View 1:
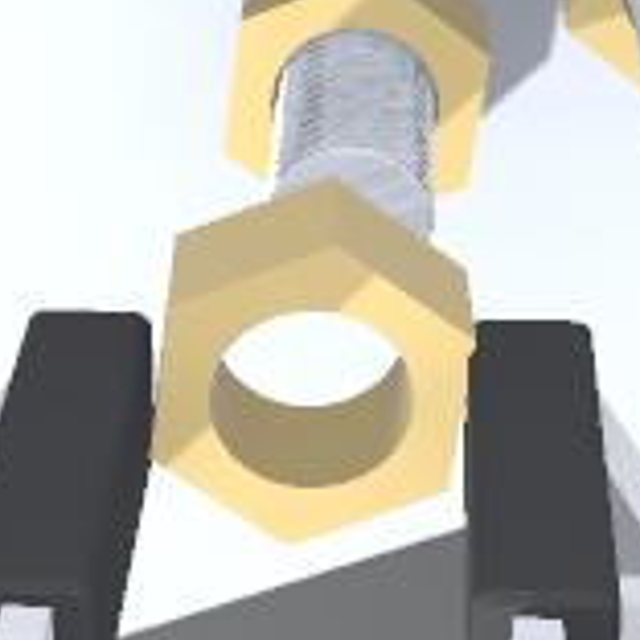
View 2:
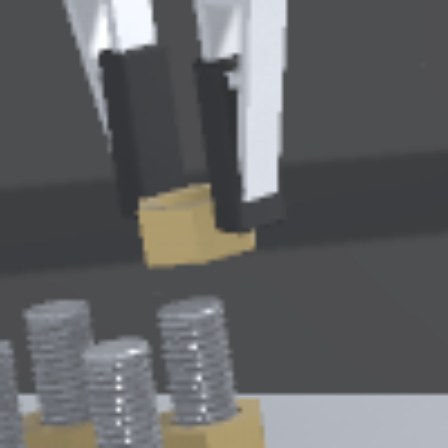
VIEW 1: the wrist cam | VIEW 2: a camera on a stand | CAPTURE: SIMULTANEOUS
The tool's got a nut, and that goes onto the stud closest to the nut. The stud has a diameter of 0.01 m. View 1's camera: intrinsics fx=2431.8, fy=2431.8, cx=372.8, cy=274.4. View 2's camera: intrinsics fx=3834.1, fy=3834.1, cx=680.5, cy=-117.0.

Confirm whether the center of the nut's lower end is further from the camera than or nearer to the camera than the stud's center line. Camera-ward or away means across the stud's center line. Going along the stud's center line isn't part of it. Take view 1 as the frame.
further

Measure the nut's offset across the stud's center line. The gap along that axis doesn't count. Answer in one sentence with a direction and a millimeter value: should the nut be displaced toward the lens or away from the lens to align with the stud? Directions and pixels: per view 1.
It should be displaced 2.4 mm toward the lens.

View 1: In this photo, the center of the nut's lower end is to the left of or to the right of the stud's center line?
left

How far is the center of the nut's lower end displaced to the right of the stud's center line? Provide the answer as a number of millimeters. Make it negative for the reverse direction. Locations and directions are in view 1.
-1.8

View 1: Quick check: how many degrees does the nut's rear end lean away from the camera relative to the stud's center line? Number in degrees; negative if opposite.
-0.2
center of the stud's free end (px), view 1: (349, 223)
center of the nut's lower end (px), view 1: (310, 323)
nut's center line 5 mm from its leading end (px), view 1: (310, 368)
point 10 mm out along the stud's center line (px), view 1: (344, 306)
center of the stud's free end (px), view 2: (189, 306)
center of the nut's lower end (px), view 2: (202, 252)
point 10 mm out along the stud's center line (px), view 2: (180, 241)
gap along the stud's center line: 7.9 mm
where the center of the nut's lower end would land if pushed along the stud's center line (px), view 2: (209, 303)
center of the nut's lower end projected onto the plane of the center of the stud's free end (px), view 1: (315, 257)

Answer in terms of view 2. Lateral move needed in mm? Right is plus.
-3.0 mm

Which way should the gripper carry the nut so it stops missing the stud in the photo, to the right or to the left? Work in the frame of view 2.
It should carry it to the left.

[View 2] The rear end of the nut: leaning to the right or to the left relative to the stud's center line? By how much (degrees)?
1.6° left
